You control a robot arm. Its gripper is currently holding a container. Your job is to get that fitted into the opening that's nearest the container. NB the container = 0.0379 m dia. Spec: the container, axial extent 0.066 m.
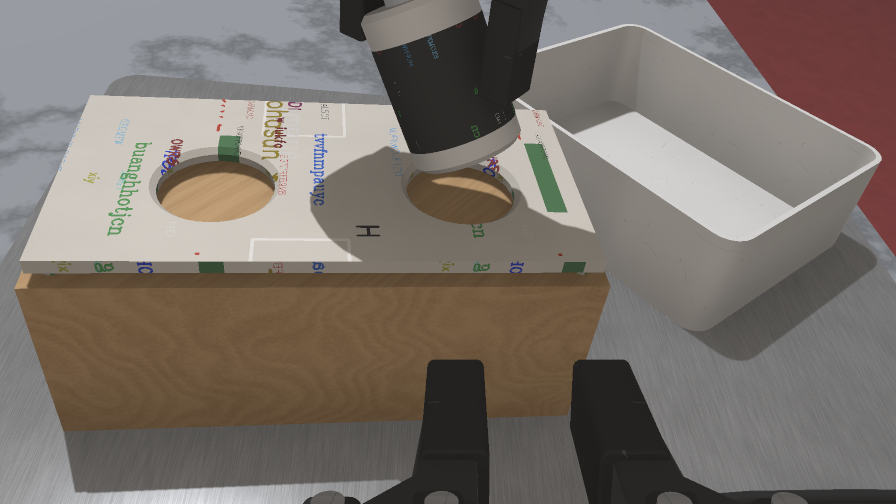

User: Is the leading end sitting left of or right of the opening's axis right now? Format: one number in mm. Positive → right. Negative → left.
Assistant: 1.1

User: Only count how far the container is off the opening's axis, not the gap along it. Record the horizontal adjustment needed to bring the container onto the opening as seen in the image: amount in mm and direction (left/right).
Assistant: 1.1 mm left

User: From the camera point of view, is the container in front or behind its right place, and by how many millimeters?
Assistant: In front, 2.0 mm

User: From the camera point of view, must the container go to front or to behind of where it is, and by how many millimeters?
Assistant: To behind, 2.0 mm
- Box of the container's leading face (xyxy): [423, 132, 517, 173]
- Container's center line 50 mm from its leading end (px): [418, 8]
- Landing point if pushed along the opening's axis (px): [463, 190]
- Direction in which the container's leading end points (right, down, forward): [0.34, 0.87, 0.36]
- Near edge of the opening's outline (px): [456, 219]
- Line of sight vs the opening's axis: 54 degrees
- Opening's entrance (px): [461, 186]
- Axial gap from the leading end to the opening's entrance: 15.9 mm
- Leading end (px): [469, 152]

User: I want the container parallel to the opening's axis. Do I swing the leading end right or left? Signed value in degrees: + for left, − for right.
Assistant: 27

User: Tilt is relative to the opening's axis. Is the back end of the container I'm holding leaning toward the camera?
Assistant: No.
